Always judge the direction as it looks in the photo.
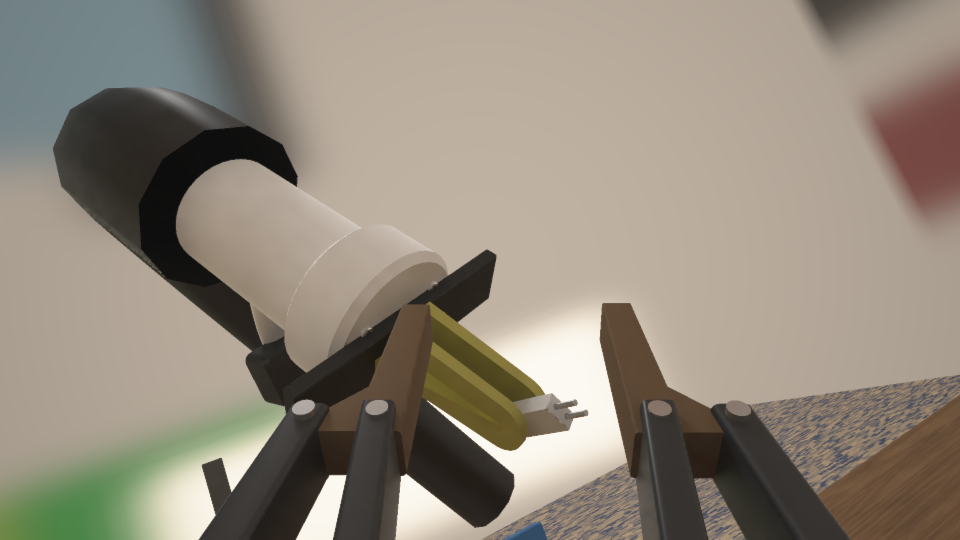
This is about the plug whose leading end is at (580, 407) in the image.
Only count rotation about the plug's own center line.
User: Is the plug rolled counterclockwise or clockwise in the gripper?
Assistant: counterclockwise
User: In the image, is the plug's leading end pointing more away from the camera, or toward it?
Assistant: toward
